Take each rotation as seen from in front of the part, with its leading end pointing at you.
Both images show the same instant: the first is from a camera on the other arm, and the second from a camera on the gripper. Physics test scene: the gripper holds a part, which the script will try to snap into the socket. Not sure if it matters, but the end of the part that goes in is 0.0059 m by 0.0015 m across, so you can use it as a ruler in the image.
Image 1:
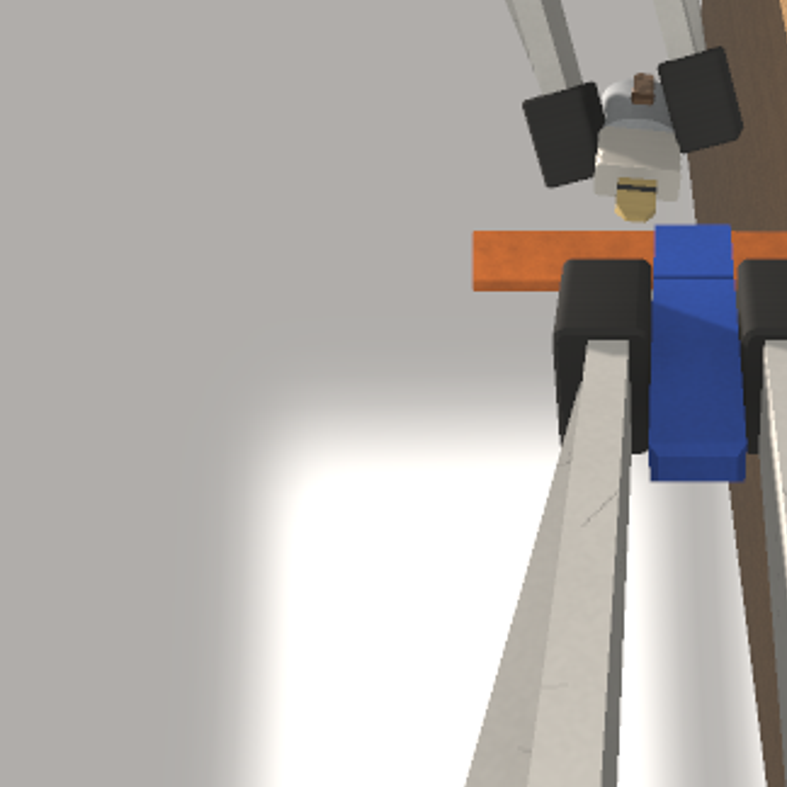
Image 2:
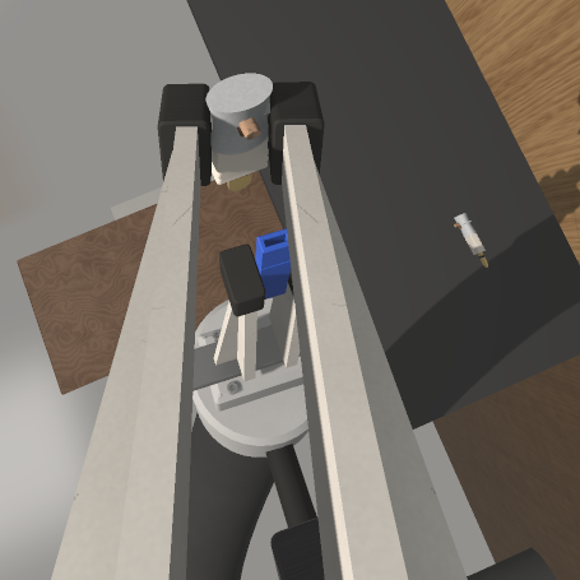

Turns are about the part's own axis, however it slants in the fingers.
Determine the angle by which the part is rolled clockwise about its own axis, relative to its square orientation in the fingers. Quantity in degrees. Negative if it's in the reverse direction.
22

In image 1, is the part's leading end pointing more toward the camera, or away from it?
Toward

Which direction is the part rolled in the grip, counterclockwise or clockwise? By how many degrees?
22° clockwise
